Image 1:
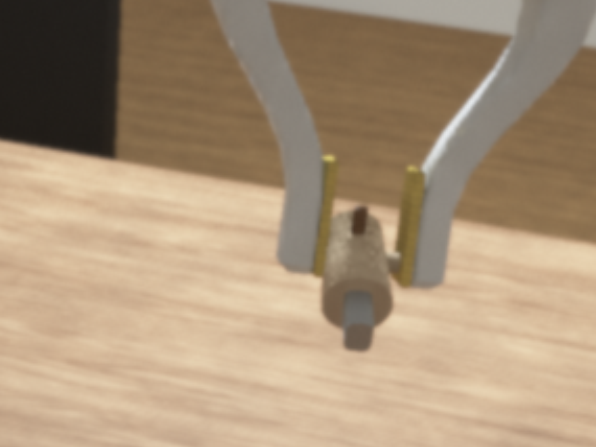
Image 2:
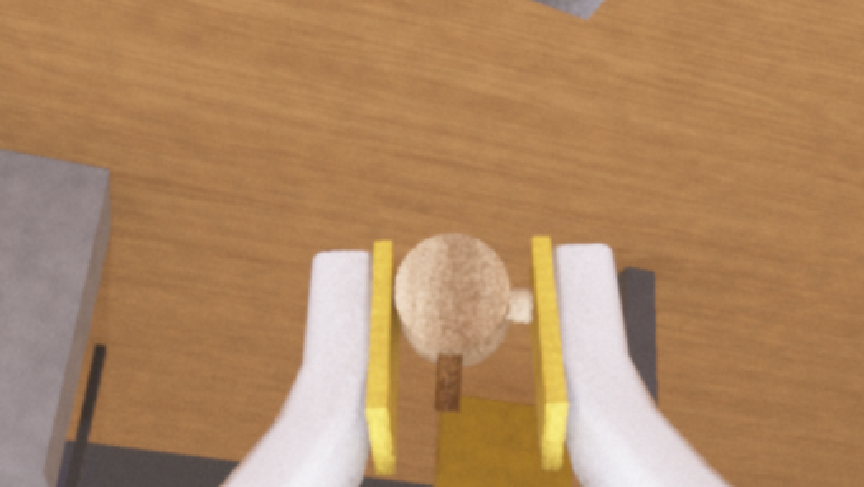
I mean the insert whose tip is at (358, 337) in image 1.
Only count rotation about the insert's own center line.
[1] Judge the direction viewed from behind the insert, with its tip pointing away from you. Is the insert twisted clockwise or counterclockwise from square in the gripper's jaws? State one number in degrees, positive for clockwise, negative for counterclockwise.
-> +5
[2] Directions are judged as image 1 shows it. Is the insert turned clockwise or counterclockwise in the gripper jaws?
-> counterclockwise
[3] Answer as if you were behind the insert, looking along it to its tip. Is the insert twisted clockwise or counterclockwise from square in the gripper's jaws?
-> clockwise
